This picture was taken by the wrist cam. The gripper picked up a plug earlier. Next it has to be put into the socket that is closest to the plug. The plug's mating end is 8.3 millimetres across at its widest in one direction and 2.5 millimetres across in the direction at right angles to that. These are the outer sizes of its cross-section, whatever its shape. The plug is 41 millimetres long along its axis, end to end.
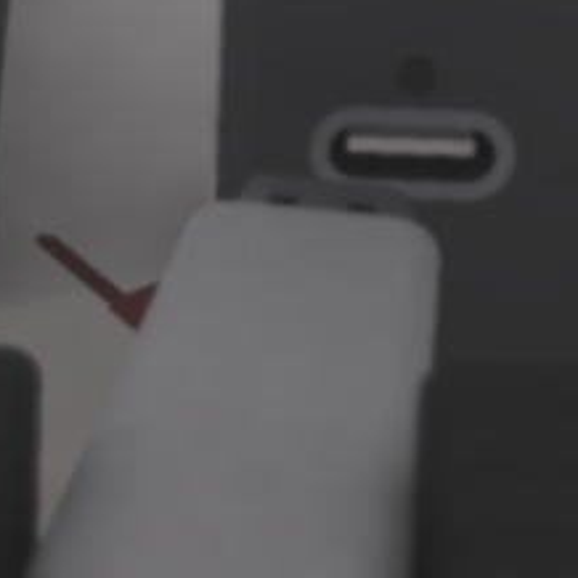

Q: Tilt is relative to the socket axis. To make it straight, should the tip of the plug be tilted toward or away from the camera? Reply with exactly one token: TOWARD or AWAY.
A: TOWARD

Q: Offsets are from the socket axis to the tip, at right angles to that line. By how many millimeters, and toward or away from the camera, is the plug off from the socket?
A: 1.5 mm toward the camera.

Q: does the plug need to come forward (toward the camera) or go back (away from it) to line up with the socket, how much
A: back, 1.5 mm

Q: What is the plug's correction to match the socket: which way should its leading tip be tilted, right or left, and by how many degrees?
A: Left, 7 degrees

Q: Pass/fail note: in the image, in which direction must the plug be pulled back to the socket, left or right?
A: Right
